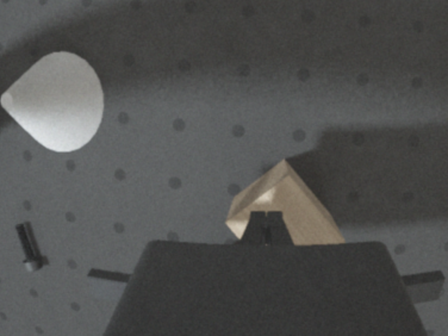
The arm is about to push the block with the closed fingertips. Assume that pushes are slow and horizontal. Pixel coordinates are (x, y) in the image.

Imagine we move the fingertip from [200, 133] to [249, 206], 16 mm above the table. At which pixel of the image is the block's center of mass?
[284, 218]

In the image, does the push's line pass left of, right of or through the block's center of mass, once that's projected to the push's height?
Left of it

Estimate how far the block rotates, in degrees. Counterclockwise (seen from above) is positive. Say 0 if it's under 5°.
31
